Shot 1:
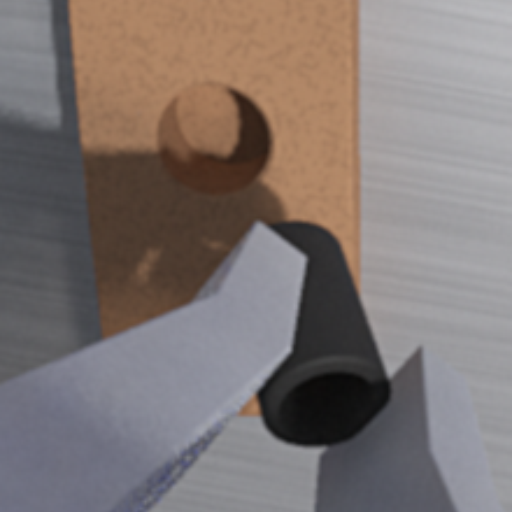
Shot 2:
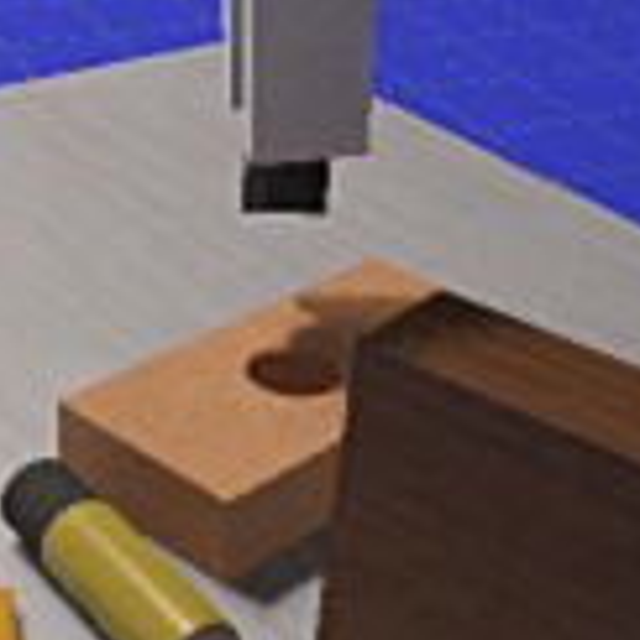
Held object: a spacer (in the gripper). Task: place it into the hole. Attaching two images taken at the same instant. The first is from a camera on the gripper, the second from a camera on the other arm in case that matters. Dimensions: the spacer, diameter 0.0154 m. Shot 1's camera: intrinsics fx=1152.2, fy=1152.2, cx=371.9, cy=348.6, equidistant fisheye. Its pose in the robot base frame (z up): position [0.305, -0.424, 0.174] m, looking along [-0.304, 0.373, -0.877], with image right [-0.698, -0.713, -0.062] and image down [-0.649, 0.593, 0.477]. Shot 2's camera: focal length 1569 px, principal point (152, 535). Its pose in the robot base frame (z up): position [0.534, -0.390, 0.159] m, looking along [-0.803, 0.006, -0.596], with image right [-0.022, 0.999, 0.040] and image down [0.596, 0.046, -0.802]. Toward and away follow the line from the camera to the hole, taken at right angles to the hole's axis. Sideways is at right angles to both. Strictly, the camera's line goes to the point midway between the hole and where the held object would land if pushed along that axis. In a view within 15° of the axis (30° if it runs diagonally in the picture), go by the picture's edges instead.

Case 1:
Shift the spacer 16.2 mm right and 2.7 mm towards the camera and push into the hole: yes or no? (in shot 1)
No. That move goes the wrong way. Swing the spacer's back end 23.3° left and 8.7° towards the camera, pivoting on its tip. Shift the spacer 16.2 mm left and 2.7 mm towards the camera. Then slide it straight in.
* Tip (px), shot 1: (286, 267)
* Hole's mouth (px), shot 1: (212, 142)
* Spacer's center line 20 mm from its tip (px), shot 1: (319, 377)
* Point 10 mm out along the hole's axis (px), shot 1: (198, 165)
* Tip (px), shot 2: (284, 213)
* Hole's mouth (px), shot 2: (294, 370)
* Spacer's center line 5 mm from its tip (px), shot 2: (285, 185)
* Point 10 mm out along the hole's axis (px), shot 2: (300, 321)
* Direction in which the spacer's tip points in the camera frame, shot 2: [-0.03, 0.98, 0.21]
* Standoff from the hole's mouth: 22.8 mm
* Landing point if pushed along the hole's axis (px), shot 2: (273, 326)
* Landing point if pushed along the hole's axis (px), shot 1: (306, 202)
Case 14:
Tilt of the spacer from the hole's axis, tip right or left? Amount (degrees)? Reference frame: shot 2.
Right, 2.9°
